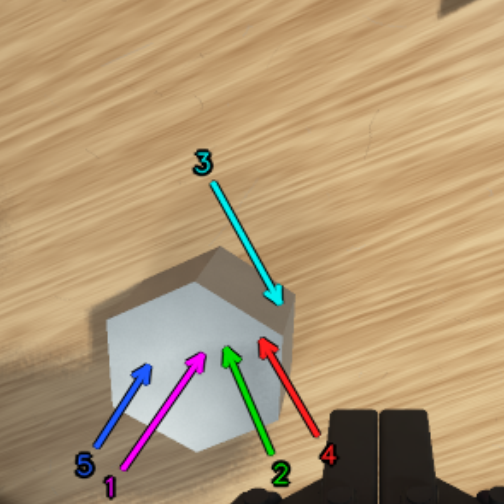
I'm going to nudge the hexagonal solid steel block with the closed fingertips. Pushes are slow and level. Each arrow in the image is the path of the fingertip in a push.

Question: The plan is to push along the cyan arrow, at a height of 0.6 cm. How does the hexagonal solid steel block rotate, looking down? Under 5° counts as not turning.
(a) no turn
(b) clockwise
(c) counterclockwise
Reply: b
